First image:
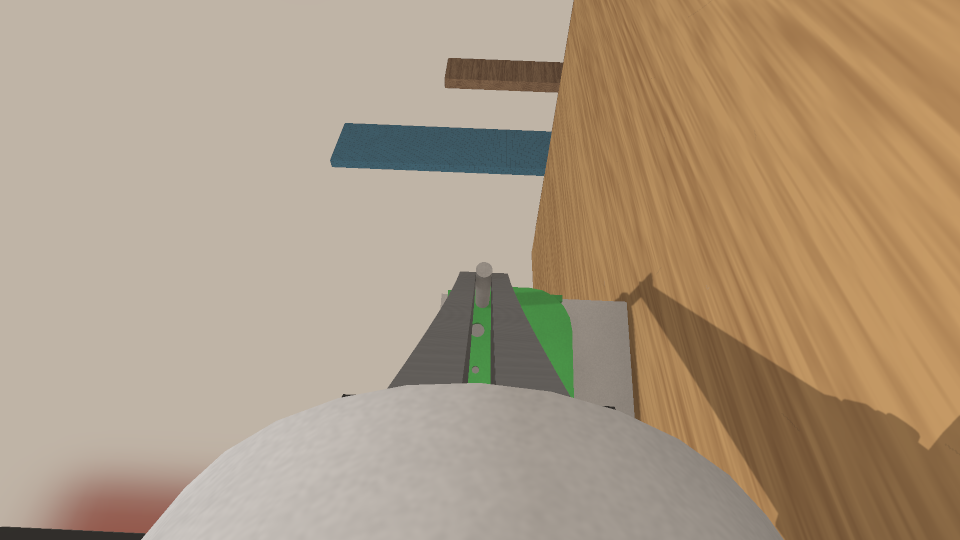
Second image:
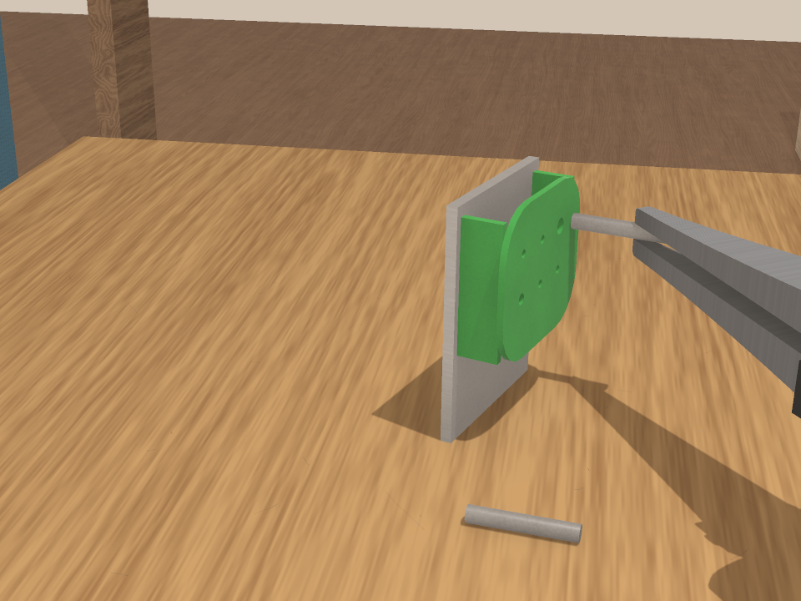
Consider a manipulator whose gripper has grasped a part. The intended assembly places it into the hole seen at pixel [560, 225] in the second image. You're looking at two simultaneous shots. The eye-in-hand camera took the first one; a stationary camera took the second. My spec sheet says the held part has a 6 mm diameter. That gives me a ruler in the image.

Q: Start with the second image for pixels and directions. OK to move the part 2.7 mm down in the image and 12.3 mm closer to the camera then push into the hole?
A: Not yet. Swing the part's back end 3° closer to the camera, pivoting on its tip. Then make that move, and slide it straight in.
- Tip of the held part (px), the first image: (482, 301)
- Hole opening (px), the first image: (477, 329)
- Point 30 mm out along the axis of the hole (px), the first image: (477, 312)
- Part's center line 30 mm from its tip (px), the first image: (483, 276)
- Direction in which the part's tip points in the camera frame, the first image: [-0.01, 0.38, 0.93]
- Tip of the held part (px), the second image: (573, 220)
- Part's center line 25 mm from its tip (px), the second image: (639, 231)
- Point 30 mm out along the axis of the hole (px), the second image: (639, 239)
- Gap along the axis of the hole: 0.3 mm
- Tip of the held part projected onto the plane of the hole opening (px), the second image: (572, 220)
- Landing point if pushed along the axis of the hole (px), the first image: (482, 301)
